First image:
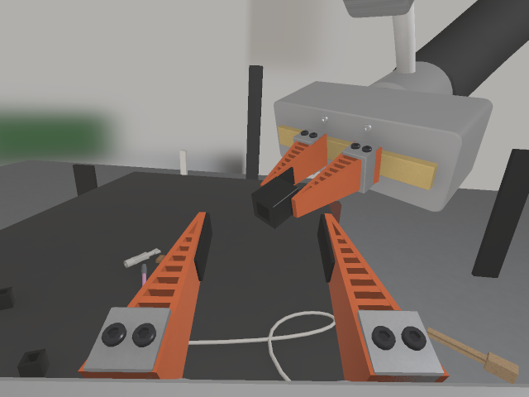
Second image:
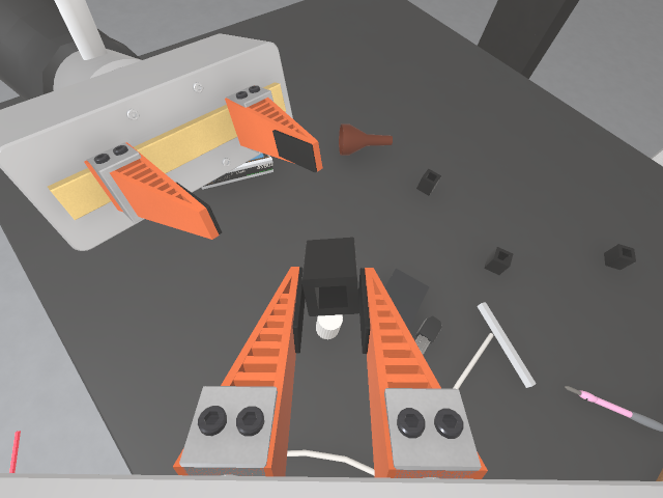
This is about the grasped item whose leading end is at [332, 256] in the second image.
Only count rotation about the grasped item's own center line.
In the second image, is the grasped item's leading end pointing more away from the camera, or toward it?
away
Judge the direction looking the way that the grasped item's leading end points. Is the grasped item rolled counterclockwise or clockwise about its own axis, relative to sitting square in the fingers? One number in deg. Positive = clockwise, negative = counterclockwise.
-6
